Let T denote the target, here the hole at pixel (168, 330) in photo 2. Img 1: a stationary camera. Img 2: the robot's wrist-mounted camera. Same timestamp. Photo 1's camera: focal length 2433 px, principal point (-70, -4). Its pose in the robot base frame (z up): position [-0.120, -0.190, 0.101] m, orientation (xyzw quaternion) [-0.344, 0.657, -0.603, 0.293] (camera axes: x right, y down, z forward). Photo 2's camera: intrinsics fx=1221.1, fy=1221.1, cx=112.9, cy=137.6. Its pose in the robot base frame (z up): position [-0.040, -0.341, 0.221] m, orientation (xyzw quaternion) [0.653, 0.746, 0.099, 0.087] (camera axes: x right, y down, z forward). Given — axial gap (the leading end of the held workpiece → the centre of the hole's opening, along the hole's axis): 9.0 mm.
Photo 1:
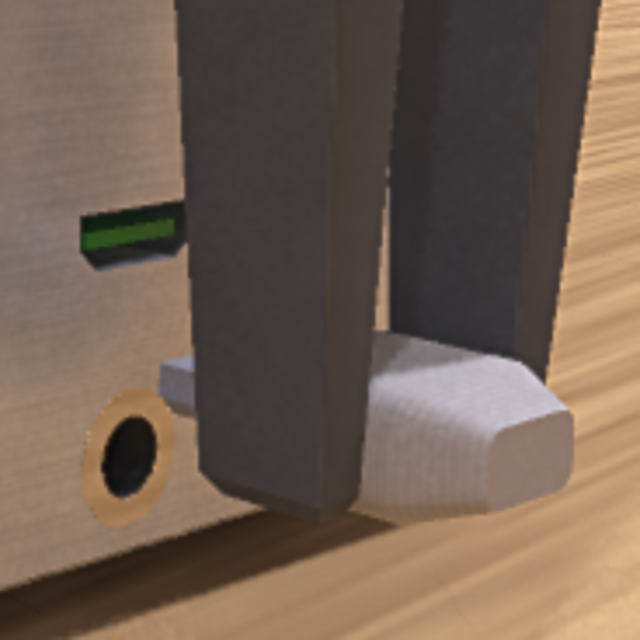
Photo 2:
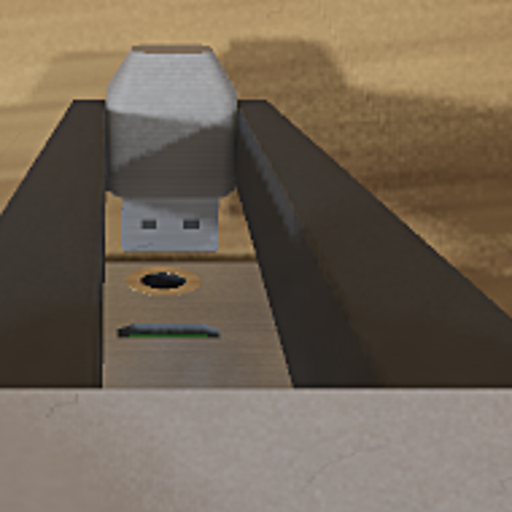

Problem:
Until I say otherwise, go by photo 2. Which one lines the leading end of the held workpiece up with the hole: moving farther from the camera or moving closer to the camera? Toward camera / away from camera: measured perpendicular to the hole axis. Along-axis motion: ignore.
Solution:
closer

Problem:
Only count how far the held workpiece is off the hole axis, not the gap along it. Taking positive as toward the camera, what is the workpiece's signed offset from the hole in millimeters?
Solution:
-10 mm

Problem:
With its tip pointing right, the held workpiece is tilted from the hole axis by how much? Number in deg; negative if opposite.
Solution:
0
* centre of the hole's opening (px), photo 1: (138, 235)
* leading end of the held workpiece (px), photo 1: (213, 376)
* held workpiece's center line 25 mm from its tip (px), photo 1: (476, 445)
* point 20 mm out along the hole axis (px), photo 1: (332, 277)
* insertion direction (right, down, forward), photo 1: [-0.69, -0.09, 0.71]
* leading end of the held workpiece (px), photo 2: (169, 246)
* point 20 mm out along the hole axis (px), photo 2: (170, 196)
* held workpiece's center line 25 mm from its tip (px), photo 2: (171, 81)
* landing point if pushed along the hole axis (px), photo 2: (168, 303)
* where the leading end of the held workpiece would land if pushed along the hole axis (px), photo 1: (129, 354)

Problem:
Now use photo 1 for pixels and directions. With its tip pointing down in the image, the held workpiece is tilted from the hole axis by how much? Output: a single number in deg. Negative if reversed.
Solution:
0
